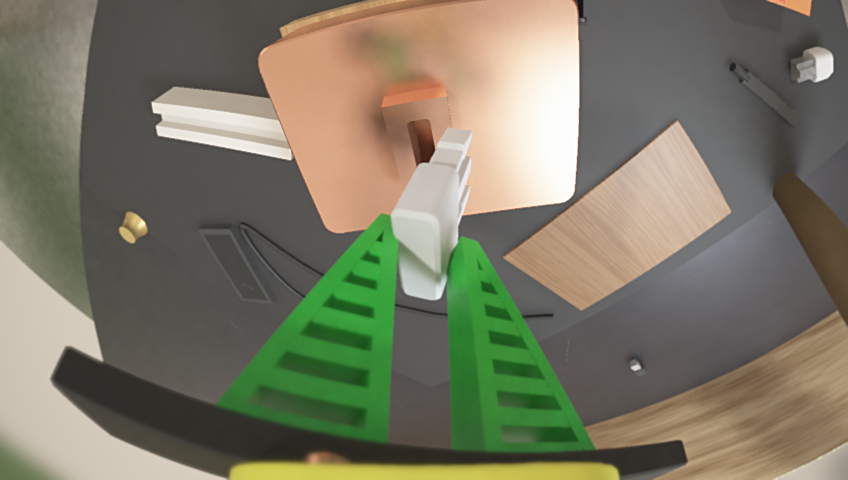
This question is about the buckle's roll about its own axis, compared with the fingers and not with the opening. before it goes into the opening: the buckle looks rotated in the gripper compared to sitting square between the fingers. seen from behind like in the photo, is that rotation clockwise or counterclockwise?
counterclockwise
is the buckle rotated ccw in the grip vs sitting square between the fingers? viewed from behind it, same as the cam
yes
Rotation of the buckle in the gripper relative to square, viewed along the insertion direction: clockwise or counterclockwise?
Counterclockwise
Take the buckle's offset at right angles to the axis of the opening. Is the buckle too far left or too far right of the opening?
right
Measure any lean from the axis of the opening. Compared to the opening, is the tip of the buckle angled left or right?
Right.
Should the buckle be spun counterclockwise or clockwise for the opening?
Counterclockwise
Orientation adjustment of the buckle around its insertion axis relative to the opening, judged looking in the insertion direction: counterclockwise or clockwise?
counterclockwise
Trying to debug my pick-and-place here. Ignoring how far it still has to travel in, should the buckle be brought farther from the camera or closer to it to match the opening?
Farther
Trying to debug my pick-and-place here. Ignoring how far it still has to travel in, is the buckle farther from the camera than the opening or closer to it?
Closer
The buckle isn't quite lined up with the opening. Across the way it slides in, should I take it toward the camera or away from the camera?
away
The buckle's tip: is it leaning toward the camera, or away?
toward
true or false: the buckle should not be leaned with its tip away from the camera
false
